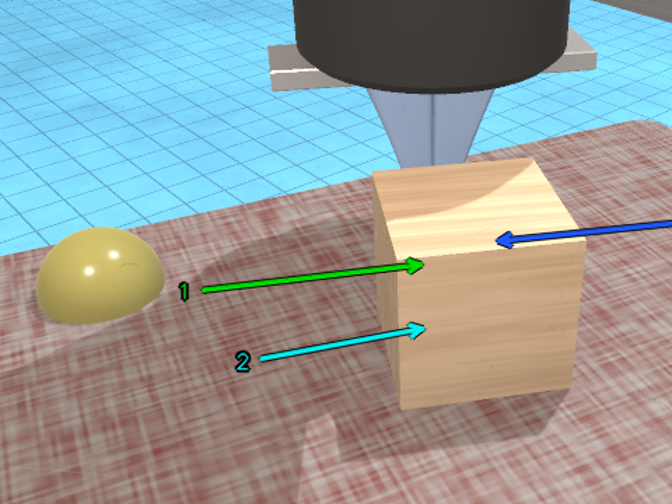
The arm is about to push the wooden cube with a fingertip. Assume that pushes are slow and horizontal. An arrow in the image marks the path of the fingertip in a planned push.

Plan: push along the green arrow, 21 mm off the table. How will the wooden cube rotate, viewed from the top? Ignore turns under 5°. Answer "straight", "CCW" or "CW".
CW
